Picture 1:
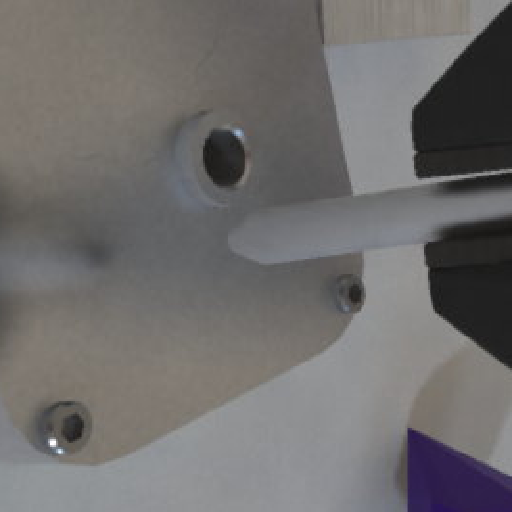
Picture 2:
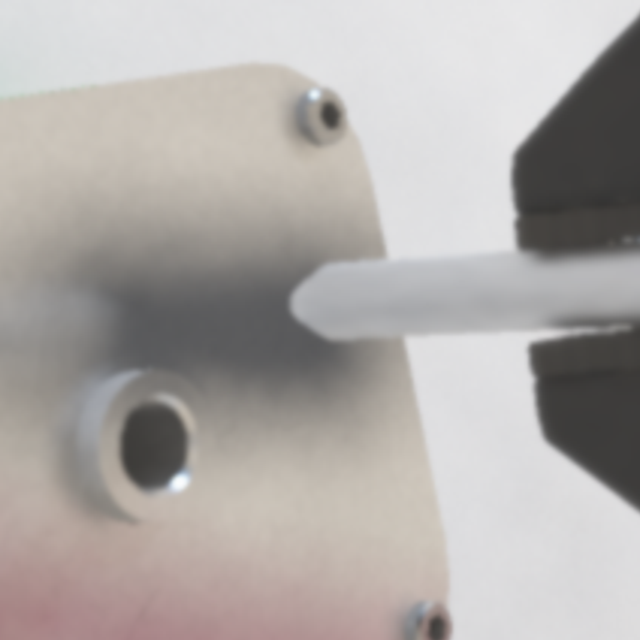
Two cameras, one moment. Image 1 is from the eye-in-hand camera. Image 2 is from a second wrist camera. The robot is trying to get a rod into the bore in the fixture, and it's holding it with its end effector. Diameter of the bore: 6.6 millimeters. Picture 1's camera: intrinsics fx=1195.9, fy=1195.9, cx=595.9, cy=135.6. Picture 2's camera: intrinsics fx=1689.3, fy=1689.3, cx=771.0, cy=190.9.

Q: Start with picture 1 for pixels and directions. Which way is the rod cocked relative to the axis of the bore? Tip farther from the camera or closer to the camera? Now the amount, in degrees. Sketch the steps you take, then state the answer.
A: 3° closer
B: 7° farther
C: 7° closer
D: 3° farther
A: If it were straight, the rod would be seen about 46° from end-on
It's seen about 53° from end-on
Its back end leans 53 - 46 = 7° farther from the camera, so its tip points closer to the camera
Answer: C
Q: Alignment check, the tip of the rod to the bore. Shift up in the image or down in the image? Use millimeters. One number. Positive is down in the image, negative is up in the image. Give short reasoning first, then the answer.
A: Tip at [236, 240], bore at [227, 157]
Gap along the axis ≈ 7.7 mm
Pushed straight in, it lands at [181, 245]
Its miss has a component of 82.1 px down in the image
Scale that way ≈ 9.22 px/mm
Offset = 82.1 / 9.22 = 8.9 mm
Answer: -8.9
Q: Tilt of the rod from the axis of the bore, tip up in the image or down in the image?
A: Down
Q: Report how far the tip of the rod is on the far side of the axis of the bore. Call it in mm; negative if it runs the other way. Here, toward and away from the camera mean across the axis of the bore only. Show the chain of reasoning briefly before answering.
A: Picture 1: tip at [236, 240], bore at [227, 157]
Picture 2: tip at [304, 303], bore at [159, 445]
Let g be the gap along the axis, d the offset away from picture 1's camera, and s the offset downward in picture 1
s ≈ 8.9 mm
In picture 1 it looks -0.4 mm out along the axis: 0.72 g + 0.69 d - 0.03 s = -0.4
In picture 2 it looks 10.4 mm out along the axis: 0.68 g - 0.73 d - 0.09 s = 10.4
Solving: g = 7.7 mm, d = -8.2 mm
Answer: -8.2
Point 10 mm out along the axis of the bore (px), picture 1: [297, 147]
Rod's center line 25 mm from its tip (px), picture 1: [454, 209]
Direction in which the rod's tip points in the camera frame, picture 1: [-0.93, 0.15, 0.33]
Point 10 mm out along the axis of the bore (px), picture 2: [263, 438]
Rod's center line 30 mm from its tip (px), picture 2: [615, 285]
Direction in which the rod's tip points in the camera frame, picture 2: [-0.83, 0.08, 0.55]
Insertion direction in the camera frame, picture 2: [-0.89, 0.11, 0.45]
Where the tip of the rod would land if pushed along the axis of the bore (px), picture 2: [228, 311]
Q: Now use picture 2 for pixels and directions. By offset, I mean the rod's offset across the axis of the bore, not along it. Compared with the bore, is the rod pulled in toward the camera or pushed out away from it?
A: Pushed out
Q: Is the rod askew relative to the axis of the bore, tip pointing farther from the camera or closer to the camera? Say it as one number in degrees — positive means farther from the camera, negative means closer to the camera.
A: 7
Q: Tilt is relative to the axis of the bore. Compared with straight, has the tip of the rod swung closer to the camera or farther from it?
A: farther
